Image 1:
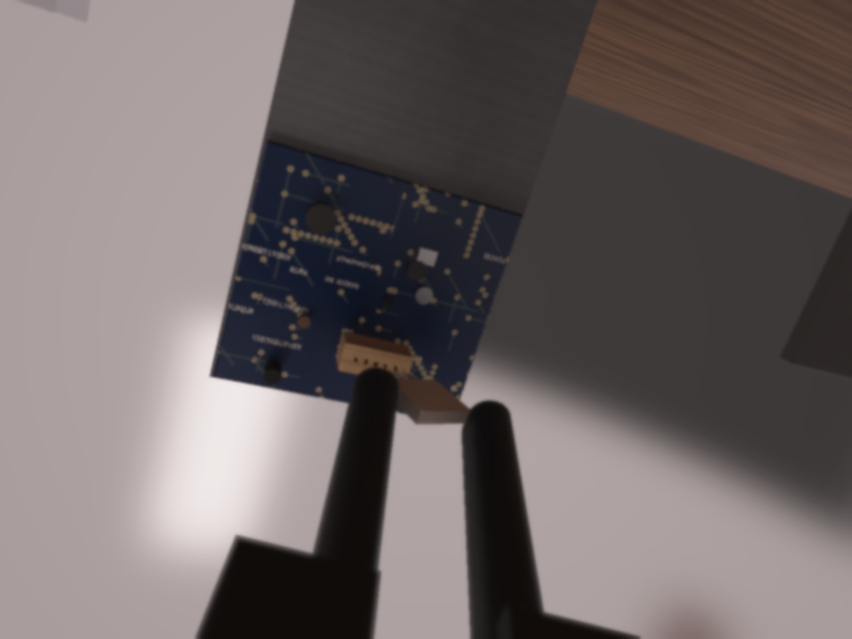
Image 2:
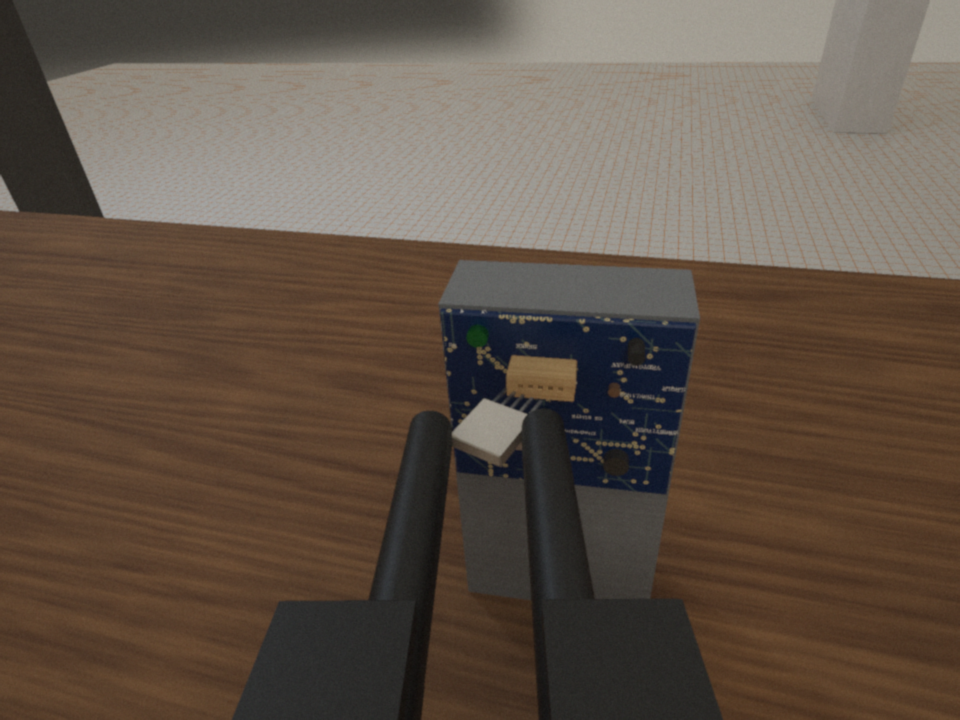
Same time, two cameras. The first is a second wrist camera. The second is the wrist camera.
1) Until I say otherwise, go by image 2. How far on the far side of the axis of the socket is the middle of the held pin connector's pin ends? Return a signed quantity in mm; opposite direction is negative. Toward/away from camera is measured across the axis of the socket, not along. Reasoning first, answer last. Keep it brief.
Image 2: tip at (523, 395), socket at (540, 387)
Image 1: tip at (393, 371), socket at (376, 364)
Let g be the gap along the axis, d the offset away from image 2's camera, and s the offset to the right in image 2
s ≈ -3.8 mm
In image 2 it looks 2.6 mm out along the axis: 0.63 g + 0.78 d + 0.01 s = 2.6
In image 1 it looks 2.9 mm out along the axis: 0.41 g - 0.7 d - 0.59 s = 2.9
Solving: g = 3.1 mm, d = 0.9 mm
So: +0.9
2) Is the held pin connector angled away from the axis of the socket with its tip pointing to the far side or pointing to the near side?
Near side
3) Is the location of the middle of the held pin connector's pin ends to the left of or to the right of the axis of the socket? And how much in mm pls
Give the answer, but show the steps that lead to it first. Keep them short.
Tip at (523, 395), socket at (540, 387)
Gap along the axis ≈ 3.2 mm
Pushed straight in, it lands at (525, 387)
Its miss has a component of 14.9 px left
Scale that way ≈ 3.92 px/mm
Offset = 14.9 / 3.92 = 3.8 mm
So: 3.8 mm left
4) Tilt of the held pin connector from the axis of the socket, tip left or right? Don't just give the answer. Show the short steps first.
Tip at (523, 395)
20 mm back along its center line: (480, 444)
If it were straight, that would be at (511, 450)
The difference has a component of 31.7 px left
At about 4.37 px/mm, that's 31.7 / 4.37 = 7.3 mm
Its rear end leans asin(7.3 / 20) = 21° that way, so its tip points right
So: Right
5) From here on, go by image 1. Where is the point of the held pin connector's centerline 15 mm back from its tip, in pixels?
(426, 400)
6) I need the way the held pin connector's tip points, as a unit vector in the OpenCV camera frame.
[-0.53, -0.37, 0.76]
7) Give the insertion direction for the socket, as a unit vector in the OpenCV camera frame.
[-0.19, -0.33, 0.93]
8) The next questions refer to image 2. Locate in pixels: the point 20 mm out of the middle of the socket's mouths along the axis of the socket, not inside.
(530, 441)
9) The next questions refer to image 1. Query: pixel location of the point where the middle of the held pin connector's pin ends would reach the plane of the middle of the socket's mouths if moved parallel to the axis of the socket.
(391, 366)
